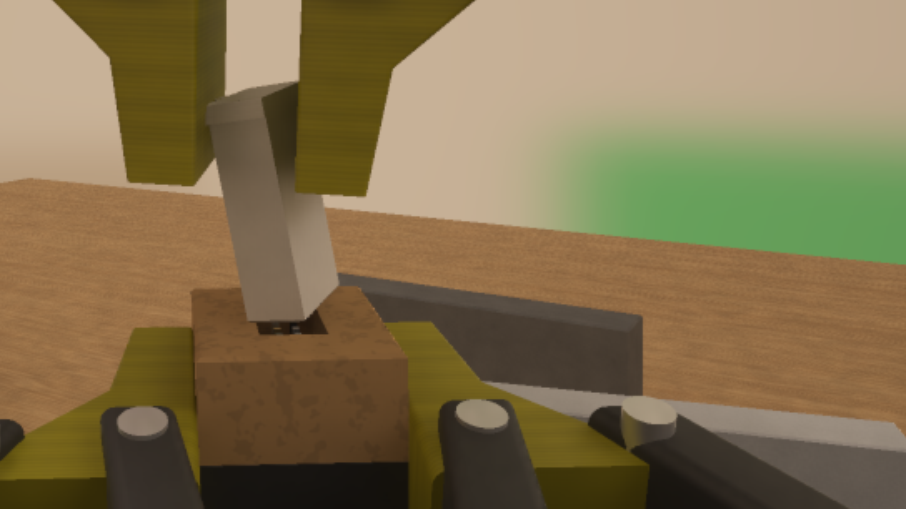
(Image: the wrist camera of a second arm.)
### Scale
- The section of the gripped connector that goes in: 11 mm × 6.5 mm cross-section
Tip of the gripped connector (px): (295, 305)
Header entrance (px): (287, 317)
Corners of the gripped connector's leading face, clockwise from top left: (248, 324), (286, 289), (339, 287), (305, 322)
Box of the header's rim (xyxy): [250, 301, 328, 335]
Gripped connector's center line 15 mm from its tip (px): (269, 170)
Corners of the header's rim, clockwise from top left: (250, 302), (312, 301), (328, 333), (259, 335)
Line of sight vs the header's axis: 73°
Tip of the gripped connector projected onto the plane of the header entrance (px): (295, 314)
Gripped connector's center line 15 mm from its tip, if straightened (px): (294, 167)
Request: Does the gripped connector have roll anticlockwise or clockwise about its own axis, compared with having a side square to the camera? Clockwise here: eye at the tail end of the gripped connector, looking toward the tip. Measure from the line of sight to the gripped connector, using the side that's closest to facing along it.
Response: Clockwise
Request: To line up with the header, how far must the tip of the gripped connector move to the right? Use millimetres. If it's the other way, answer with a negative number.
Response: -0.9
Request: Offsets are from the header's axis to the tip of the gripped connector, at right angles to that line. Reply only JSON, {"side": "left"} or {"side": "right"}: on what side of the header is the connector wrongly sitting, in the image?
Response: {"side": "right"}
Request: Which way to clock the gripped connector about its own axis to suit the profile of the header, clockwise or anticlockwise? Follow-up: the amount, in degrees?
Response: 28° anticlockwise
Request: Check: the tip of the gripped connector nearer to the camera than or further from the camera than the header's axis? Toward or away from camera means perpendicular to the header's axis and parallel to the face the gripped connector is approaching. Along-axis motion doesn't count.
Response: Further
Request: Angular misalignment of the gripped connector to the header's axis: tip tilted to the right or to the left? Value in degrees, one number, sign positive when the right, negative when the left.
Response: 10
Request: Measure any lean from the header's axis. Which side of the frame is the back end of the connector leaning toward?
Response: Left
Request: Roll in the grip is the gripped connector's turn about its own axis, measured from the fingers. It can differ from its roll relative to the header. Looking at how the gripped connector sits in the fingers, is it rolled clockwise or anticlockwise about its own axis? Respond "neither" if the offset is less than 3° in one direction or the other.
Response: Clockwise
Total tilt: 10°
